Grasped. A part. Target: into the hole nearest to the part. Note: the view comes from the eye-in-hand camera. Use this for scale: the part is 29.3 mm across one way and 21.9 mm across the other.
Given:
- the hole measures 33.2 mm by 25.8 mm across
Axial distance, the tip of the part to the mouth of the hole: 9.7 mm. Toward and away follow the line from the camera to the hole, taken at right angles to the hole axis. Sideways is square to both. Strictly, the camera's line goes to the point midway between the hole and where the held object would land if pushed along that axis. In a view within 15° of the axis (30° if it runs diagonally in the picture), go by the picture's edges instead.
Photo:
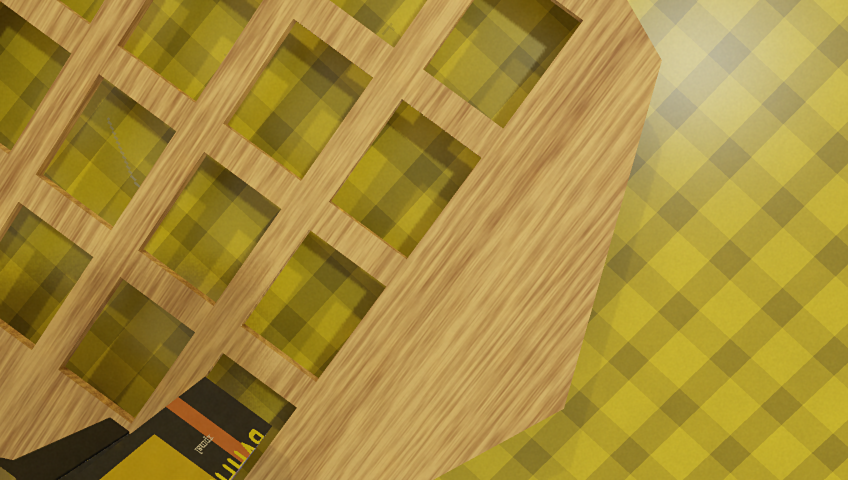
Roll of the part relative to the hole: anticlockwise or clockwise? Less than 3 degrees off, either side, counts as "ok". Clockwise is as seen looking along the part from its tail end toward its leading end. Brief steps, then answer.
Across its leading end, its midline runs from (174, 418) to (241, 467)
Matched to the hole, that would run from (174, 418) to (241, 467)
So it's rolled about 0°
=> ok
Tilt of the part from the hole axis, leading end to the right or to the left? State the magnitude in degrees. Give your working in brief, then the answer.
Leading end at (208, 443)
10 mm back along its center line: (192, 460)
If it were straight, that would be at (191, 460)
The difference has a component of 0.2 px to the right
At about 4.01 px/mm, that's 0.2 / 4.01 = 0.0 mm
Its tail end leans asin(0.0 / 10) = 0° that way
=> 0 degrees
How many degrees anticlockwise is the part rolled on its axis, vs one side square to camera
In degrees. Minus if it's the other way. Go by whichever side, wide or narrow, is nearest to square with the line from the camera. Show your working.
Across its leading end, its midline runs from (174, 418) to (241, 467)
Square to the camera, that would run from (178, 414) to (238, 471)
So it's rolled about 8° anticlockwise
=> 8
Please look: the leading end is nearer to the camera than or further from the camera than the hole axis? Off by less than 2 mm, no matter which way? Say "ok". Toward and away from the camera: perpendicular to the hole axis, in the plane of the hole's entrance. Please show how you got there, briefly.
Leading end at (208, 443), hole at (226, 425)
Gap along the axis ≈ 9.7 mm
Pushed straight in, it lands at (222, 428)
Its miss has a component of 5.2 px further from the camera
Scale that way ≈ 3.36 px/mm
Offset = 5.2 / 3.36 = 1.5 mm
=> ok
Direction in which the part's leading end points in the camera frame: [0.07, -0.11, 0.99]
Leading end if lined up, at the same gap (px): (212, 439)
